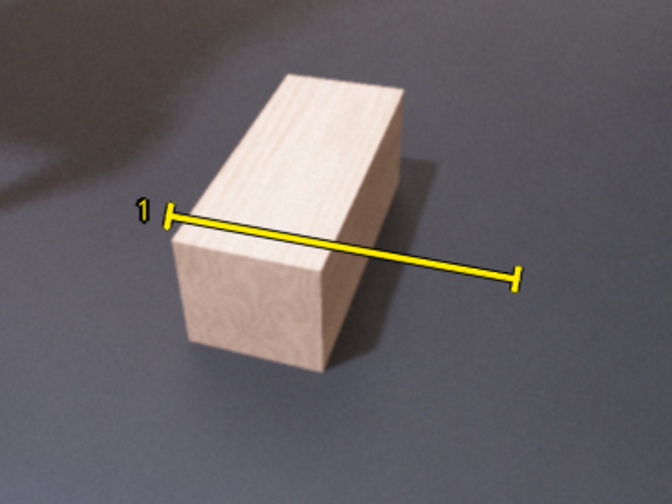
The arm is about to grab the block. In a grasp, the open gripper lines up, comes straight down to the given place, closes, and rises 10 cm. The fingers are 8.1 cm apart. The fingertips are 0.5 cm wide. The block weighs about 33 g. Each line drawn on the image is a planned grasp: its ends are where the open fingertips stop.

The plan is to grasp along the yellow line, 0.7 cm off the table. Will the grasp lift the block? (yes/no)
yes
